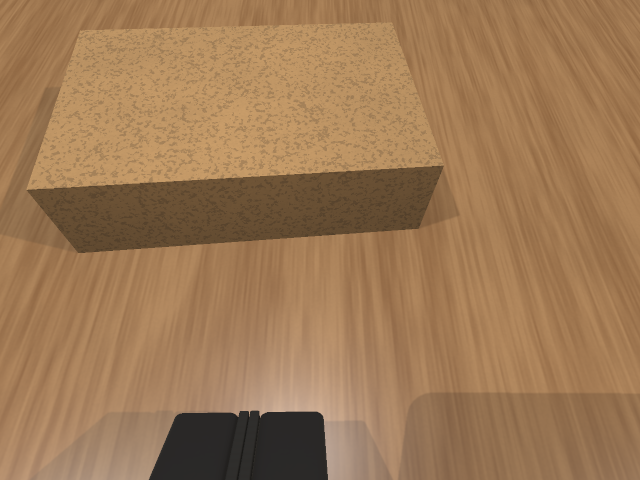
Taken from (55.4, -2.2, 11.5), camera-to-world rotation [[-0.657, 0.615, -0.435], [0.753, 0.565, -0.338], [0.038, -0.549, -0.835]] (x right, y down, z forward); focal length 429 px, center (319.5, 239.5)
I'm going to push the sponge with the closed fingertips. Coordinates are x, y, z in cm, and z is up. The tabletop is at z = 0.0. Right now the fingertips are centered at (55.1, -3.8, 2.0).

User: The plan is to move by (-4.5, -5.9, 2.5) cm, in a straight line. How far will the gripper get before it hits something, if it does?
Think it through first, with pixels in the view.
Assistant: Path of the gripper's tip: (251, 446) to (204, 105)
Height above the table: 2.0 cm to 4.4 cm
Nothing is in the way.
Answer: All the way
